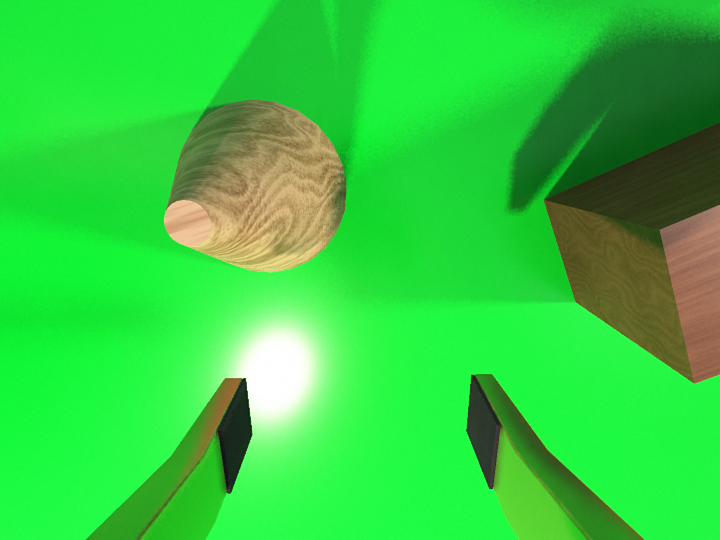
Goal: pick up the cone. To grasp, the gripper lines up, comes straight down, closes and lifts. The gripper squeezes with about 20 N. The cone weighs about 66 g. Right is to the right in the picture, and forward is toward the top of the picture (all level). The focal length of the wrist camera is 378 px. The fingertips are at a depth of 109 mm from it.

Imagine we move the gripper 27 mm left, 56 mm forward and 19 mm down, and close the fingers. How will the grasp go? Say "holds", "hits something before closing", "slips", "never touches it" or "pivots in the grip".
holds
